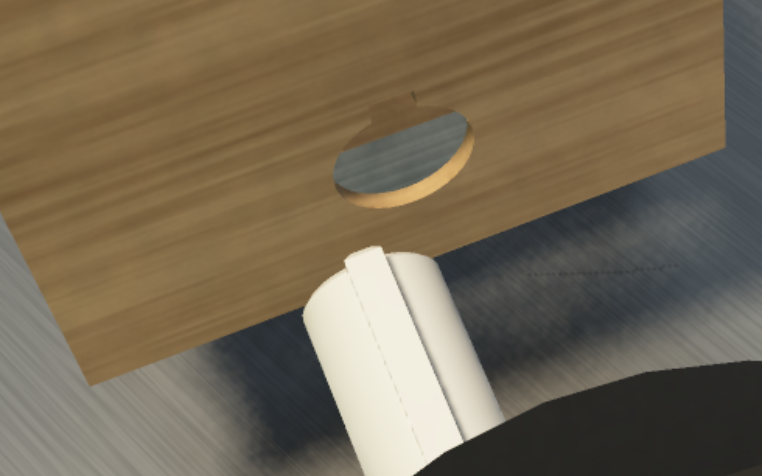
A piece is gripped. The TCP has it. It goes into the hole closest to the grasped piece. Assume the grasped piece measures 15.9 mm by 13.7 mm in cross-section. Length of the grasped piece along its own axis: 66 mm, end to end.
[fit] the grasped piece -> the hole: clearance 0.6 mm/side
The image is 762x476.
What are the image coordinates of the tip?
(368, 287)
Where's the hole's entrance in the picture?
(404, 158)
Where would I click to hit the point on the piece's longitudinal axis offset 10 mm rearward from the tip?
(406, 377)
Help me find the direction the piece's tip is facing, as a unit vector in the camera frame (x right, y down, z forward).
[-0.41, -0.82, 0.40]
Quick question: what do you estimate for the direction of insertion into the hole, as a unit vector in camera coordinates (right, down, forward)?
[-0.40, -0.73, 0.55]
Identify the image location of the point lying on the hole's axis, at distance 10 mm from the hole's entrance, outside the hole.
(438, 233)
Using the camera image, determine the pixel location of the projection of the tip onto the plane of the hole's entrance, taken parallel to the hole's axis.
(325, 185)
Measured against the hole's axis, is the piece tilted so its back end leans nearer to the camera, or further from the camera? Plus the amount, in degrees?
10° further
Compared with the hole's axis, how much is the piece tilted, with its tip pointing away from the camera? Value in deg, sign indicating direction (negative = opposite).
-10
